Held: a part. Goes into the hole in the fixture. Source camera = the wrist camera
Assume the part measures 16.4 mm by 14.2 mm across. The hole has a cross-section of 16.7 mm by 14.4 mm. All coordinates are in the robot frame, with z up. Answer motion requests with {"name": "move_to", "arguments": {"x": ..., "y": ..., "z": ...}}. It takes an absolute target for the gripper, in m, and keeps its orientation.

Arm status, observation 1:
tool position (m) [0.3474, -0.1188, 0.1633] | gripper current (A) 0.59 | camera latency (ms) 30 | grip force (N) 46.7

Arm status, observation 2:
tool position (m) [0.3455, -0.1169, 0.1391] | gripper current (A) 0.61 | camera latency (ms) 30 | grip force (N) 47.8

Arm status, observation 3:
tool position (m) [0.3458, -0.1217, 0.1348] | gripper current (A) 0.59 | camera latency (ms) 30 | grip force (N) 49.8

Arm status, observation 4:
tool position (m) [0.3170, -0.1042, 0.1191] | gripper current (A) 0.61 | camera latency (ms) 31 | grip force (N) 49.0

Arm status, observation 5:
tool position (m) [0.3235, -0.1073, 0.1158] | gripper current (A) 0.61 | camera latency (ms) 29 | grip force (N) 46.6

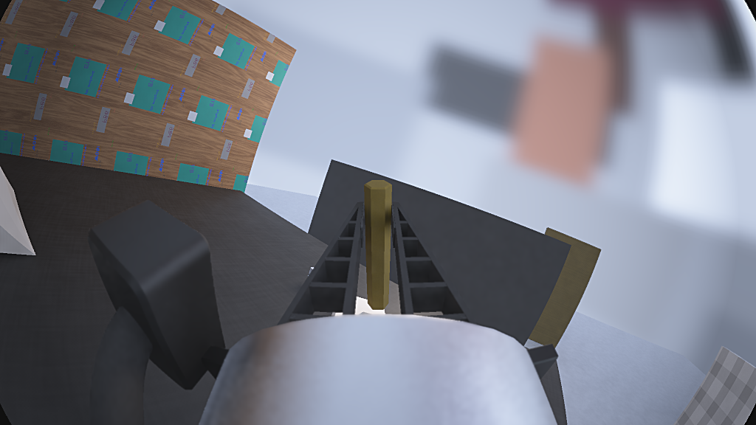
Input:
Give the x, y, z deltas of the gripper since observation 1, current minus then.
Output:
[-0.0239, 0.0115, -0.0475]
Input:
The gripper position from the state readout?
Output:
[0.3235, -0.1073, 0.1158]
